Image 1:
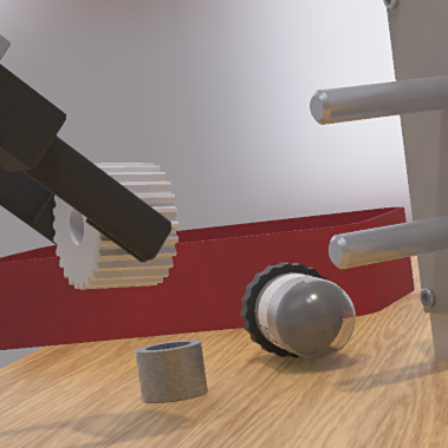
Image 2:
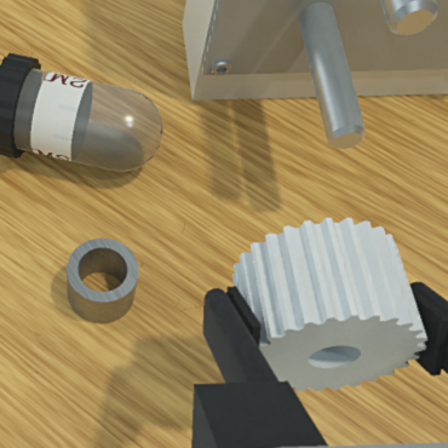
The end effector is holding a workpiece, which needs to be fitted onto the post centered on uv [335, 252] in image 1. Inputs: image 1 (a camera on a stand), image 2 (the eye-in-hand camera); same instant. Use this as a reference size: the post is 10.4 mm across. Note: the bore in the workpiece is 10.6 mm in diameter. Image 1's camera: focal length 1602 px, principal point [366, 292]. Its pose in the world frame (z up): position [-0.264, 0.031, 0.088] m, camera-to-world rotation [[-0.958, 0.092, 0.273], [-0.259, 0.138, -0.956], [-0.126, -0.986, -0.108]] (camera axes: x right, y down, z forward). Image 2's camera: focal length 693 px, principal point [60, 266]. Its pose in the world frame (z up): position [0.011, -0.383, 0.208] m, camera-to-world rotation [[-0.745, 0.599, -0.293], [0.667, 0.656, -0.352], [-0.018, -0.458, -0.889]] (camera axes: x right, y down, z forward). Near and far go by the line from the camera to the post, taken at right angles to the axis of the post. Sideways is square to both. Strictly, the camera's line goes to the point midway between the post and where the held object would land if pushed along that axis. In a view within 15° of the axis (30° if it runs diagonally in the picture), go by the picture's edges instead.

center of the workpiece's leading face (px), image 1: [151, 223]
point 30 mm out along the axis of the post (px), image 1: [247, 268]
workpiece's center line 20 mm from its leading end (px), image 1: [87, 226]
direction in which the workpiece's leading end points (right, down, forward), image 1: [0.84, -0.05, 0.54]
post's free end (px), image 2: [347, 140]
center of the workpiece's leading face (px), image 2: [312, 265]
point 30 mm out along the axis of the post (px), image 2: [371, 233]
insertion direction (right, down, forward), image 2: [-0.02, -0.89, 0.46]
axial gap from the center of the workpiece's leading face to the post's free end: 46.8 mm
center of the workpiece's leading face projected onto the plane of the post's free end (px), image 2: [279, 105]
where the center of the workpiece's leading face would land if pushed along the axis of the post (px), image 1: [288, 202]
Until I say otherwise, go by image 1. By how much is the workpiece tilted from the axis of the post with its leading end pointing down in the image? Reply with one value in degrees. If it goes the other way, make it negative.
6
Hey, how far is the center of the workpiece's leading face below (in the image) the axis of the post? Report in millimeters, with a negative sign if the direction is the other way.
-17.3
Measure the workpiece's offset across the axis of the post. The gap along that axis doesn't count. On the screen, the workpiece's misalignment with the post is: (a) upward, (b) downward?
(a) upward
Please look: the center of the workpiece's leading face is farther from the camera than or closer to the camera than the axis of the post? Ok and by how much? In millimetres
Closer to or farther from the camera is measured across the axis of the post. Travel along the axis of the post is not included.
farther, 22.0 mm
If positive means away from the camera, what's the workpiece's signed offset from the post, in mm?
+22.0 mm
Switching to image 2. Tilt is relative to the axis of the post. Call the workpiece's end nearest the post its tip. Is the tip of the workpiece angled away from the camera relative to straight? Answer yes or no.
yes
